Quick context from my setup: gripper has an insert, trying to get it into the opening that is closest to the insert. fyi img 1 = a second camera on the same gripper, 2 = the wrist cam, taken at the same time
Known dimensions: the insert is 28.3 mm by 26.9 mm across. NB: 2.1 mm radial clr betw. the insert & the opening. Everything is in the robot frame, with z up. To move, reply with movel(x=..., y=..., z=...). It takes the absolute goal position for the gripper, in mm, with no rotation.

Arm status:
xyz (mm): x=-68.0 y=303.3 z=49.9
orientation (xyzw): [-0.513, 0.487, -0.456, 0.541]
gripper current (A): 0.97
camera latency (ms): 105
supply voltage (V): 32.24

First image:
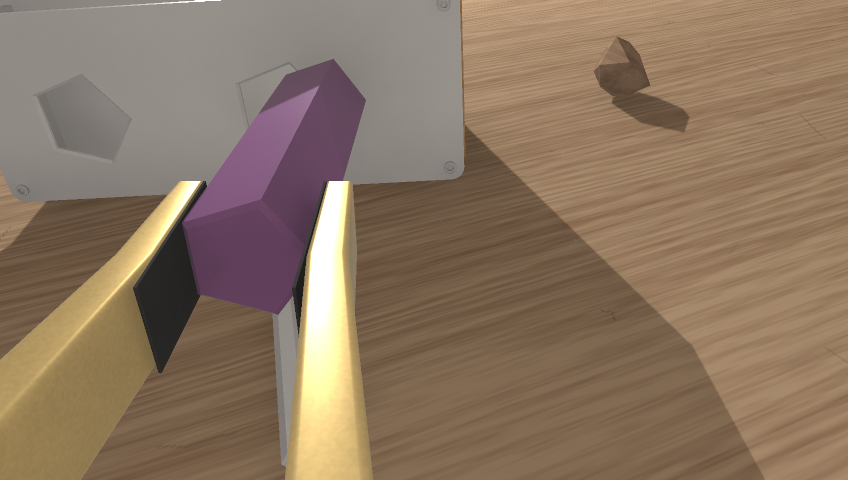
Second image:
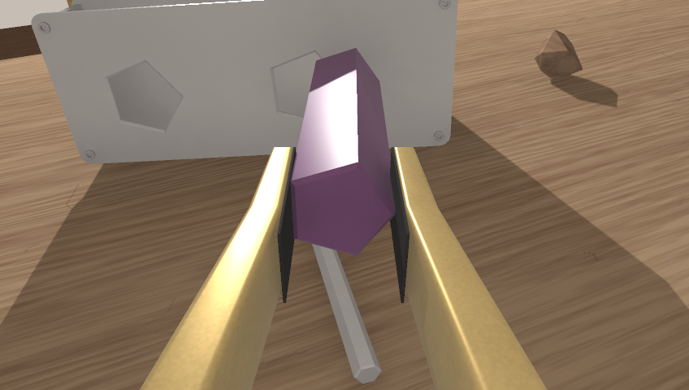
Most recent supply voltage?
32.24 V
